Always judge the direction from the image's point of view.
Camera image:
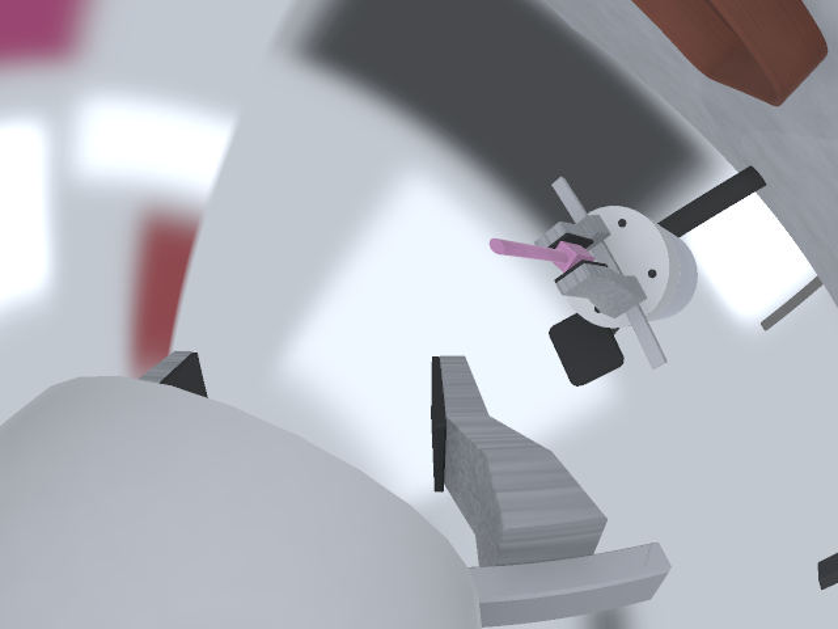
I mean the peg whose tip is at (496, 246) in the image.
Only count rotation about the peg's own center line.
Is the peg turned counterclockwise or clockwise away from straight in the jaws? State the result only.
Counterclockwise
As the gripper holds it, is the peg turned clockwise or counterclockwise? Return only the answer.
Counterclockwise
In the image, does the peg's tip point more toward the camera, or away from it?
Toward
